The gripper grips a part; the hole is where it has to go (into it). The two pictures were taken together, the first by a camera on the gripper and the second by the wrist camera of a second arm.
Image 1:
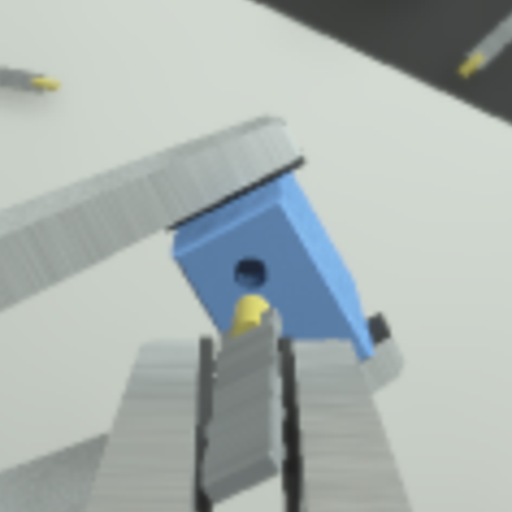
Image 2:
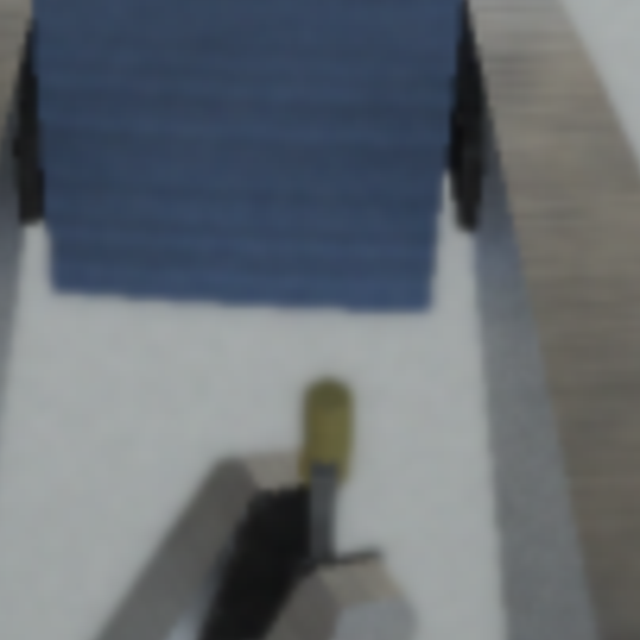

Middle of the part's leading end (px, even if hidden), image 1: (251, 310)
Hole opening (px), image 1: (250, 273)
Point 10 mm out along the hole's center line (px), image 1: (251, 303)
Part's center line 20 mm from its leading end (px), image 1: (247, 387)
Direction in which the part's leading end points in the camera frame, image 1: [0.00, -0.07, 1.00]
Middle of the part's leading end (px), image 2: (328, 393)
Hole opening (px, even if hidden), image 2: (327, 242)
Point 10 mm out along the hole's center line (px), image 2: (321, 353)
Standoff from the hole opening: 14.2 mm
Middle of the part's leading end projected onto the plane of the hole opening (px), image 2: (337, 239)
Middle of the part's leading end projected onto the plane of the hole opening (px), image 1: (250, 267)
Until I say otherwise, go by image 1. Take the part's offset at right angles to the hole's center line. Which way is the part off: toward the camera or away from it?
Toward the camera, 0.7 mm.
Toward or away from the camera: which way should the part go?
Away from the camera
